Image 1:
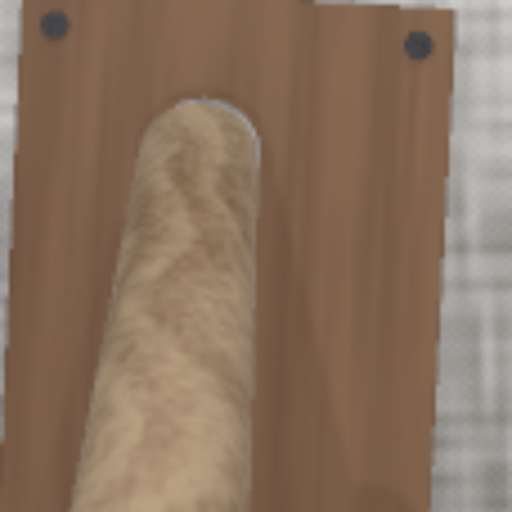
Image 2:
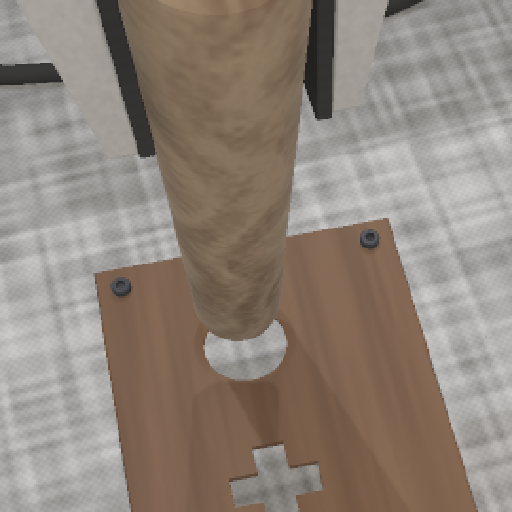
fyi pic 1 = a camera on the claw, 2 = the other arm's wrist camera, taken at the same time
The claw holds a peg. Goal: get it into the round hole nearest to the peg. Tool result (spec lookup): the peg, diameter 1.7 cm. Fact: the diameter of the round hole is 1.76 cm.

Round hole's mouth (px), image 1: [203, 157]
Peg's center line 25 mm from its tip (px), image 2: [233, 248]
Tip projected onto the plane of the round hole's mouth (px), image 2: [242, 330]
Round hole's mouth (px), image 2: [245, 341]
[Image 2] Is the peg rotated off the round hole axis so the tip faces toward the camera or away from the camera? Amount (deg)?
18° away
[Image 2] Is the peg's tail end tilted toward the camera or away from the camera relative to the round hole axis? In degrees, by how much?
18° toward
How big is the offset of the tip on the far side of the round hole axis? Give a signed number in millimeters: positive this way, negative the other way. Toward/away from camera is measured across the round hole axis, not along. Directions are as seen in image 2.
+2.7
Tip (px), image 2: [236, 297]
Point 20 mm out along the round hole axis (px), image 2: [235, 280]
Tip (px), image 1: [198, 156]
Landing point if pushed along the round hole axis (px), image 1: [203, 139]
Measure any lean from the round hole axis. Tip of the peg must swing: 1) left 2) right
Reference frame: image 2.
2
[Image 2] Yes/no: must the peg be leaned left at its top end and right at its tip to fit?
yes
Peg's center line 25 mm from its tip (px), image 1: [187, 265]
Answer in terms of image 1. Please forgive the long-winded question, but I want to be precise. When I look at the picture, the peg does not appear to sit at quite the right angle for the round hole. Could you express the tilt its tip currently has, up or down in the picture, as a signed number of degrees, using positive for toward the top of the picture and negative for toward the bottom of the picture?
+19°
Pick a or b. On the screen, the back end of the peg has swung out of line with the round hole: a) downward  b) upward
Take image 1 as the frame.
a
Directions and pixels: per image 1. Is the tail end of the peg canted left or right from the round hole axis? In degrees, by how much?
0°
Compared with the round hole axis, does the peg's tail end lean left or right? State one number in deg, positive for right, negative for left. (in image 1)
0
